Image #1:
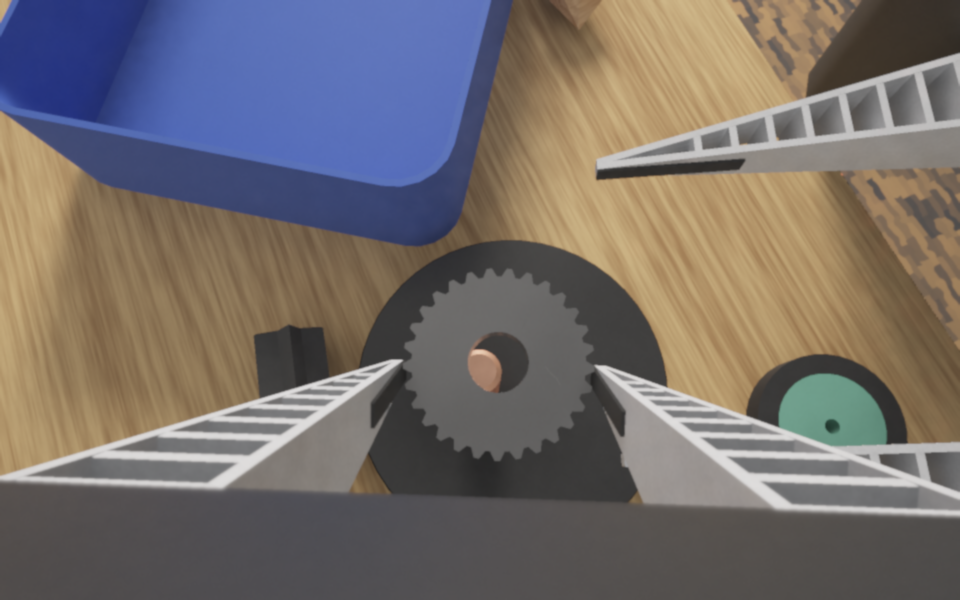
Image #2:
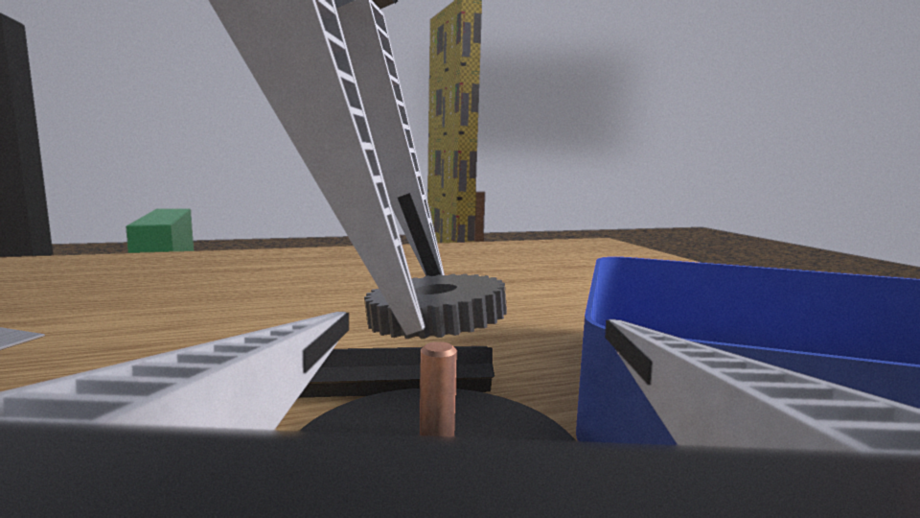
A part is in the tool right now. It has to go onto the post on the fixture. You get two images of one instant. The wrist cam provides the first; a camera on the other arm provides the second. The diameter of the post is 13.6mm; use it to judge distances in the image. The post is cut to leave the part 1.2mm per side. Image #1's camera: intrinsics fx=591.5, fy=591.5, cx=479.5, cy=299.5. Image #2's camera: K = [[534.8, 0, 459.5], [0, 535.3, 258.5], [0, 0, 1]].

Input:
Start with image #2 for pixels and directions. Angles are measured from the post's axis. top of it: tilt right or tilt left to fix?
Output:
right

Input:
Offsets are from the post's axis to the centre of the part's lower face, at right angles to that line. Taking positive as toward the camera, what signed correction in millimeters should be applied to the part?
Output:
-5.5 mm

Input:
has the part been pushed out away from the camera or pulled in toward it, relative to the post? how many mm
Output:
pulled in toward the camera, 5.5 mm

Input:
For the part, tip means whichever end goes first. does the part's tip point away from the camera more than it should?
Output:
no

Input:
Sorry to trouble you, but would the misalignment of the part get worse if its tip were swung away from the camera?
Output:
No

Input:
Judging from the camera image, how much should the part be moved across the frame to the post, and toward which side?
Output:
0.7 mm toward the right
